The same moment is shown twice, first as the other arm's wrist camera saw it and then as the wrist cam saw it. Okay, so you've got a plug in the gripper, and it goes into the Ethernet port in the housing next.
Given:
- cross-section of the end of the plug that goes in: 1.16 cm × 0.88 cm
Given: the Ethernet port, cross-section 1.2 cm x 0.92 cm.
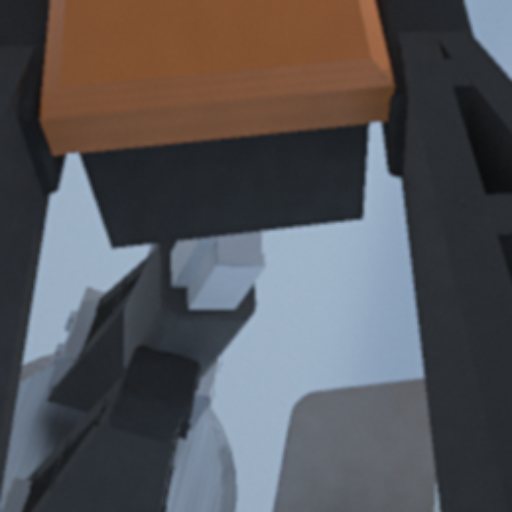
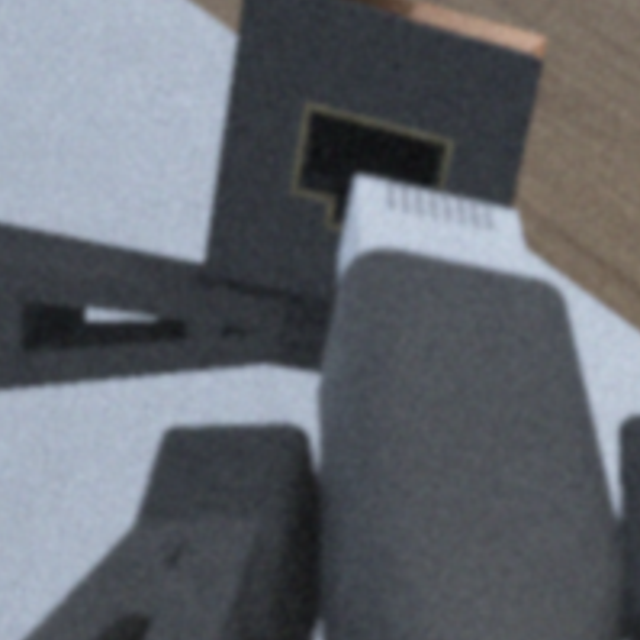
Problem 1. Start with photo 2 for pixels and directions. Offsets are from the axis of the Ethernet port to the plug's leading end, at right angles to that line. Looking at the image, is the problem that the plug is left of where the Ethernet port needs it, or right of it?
It's right of it.

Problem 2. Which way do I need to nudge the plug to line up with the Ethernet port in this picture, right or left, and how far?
Left, 4.2 mm

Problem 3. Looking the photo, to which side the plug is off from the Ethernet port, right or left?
Right

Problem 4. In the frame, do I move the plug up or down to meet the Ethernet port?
up

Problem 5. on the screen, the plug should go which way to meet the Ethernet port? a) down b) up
b

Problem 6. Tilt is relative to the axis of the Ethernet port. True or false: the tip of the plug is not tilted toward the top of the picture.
False

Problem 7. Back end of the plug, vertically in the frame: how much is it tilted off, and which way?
21°, down

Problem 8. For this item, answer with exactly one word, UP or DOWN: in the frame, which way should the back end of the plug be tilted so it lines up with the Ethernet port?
UP
